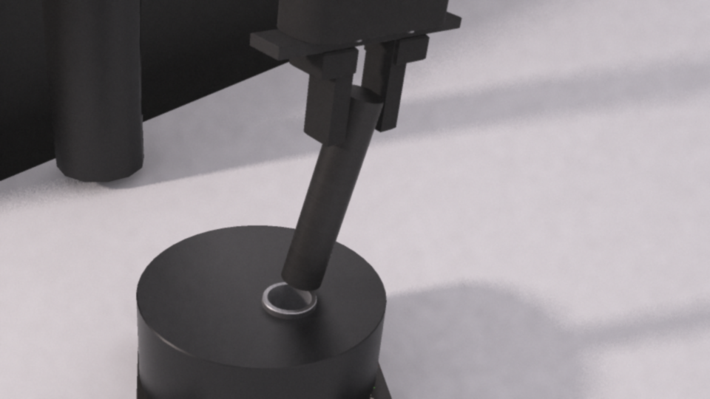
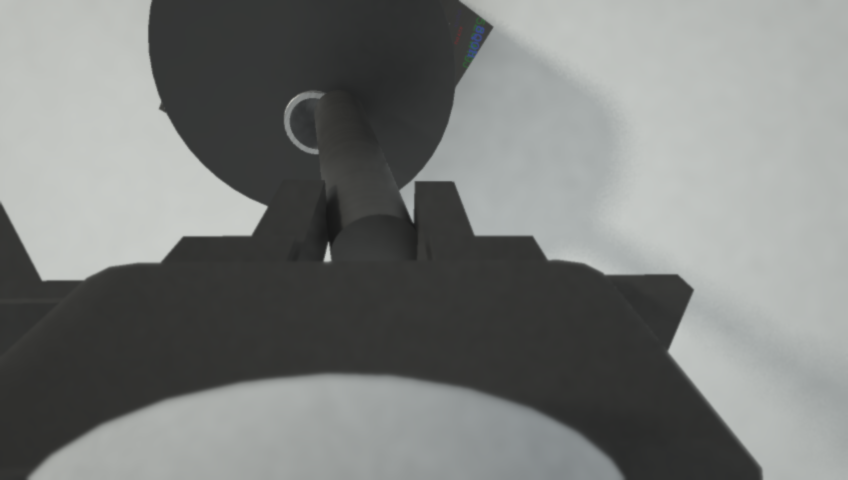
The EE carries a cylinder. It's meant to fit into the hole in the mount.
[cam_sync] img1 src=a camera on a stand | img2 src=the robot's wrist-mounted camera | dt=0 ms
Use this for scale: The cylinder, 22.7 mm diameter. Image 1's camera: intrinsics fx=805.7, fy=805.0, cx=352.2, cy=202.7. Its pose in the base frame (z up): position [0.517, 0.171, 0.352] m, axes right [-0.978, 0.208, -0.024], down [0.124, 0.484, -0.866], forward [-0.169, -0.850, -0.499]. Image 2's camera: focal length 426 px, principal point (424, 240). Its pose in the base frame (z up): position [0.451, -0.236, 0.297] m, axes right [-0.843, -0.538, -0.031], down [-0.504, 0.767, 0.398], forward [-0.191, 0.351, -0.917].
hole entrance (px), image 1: (289, 297)
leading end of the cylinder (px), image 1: (301, 278)
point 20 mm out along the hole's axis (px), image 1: (291, 265)
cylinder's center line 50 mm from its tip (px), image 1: (327, 200)
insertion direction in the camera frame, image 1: [-0.09, 0.87, 0.48]
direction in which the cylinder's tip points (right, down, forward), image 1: [-0.30, 0.86, 0.42]
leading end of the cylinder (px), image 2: (339, 115)
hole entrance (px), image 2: (315, 124)
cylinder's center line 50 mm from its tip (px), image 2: (351, 158)
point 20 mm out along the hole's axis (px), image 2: (308, 134)
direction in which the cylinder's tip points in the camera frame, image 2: [-0.24, -0.54, 0.80]
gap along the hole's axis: 4.3 mm
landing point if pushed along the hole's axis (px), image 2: (340, 113)
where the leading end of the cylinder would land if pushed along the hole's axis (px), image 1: (300, 285)
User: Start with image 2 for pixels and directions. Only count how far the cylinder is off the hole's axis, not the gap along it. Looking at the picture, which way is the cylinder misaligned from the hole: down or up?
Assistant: Up
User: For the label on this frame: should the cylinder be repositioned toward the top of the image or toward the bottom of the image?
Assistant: Bottom
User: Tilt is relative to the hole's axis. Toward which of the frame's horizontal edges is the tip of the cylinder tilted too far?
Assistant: Toward the top edge
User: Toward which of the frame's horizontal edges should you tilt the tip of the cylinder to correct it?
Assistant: Toward the bottom edge
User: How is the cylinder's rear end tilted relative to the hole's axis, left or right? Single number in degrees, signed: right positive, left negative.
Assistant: +10.0
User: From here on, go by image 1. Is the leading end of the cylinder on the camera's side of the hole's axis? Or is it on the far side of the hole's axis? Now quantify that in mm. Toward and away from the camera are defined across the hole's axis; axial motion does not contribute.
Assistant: far side, 11.8 mm
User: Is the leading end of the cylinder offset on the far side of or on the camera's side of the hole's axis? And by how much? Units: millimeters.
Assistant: far side, 11.8 mm
